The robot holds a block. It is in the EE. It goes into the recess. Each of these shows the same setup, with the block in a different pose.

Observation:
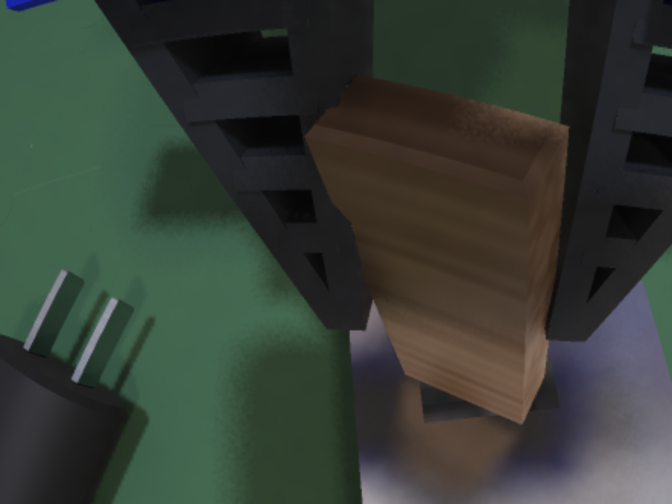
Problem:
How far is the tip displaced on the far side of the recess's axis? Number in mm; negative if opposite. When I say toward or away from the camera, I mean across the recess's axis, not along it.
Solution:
0
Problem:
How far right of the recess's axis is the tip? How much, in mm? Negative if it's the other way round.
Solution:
-2
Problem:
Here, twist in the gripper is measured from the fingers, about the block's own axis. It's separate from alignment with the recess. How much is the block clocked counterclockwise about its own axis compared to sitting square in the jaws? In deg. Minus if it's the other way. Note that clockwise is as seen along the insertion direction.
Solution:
-24
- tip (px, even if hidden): (474, 377)
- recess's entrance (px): (488, 385)
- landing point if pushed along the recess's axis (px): (474, 380)

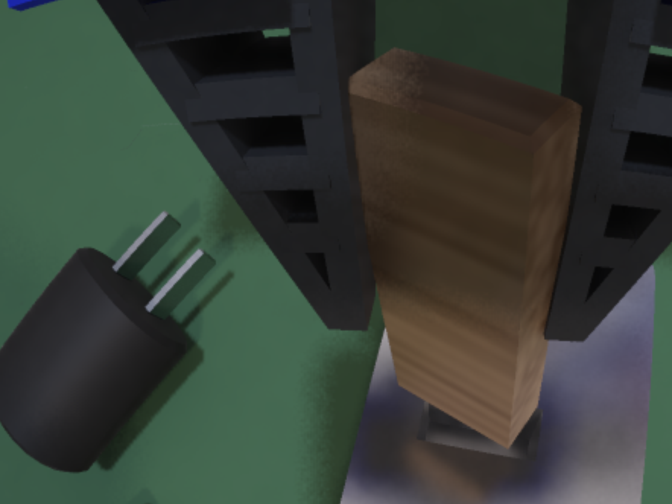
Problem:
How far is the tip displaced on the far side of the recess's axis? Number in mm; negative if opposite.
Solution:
-1
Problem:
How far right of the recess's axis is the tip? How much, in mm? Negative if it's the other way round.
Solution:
-2
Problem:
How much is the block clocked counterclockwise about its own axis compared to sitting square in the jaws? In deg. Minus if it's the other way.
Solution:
-32
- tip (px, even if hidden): (467, 398)
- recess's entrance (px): (480, 424)
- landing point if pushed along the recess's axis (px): (463, 429)

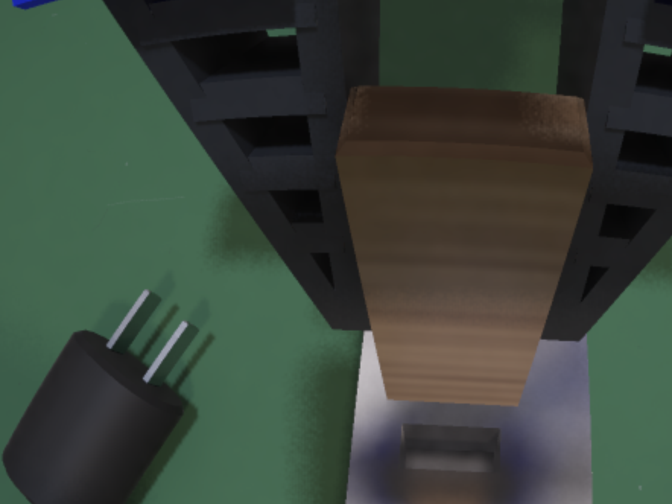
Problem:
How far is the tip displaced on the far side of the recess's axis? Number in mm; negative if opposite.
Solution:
0
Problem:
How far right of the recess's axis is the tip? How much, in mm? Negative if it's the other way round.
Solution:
0
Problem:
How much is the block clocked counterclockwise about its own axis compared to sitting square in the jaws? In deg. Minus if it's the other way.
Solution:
0
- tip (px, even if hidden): (453, 379)
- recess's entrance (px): (450, 447)
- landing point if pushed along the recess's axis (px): (450, 447)

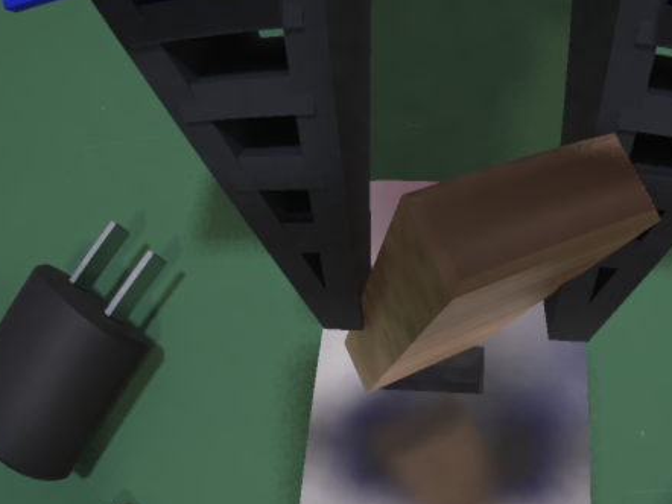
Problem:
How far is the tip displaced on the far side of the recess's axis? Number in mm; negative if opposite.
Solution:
-4
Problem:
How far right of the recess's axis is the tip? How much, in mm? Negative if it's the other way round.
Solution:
-2
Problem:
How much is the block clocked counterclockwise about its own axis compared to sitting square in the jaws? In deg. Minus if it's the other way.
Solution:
29
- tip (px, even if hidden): (412, 344)
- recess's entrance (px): (427, 367)
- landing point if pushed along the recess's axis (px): (416, 390)

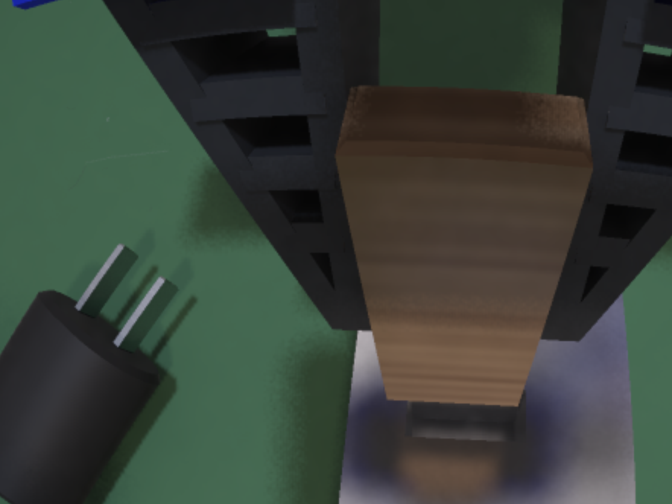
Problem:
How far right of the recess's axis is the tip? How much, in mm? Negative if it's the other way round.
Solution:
-2
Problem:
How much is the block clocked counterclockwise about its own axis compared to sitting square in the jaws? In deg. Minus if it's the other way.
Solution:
0
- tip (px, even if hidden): (453, 379)
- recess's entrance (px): (466, 412)
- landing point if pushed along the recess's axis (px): (452, 412)
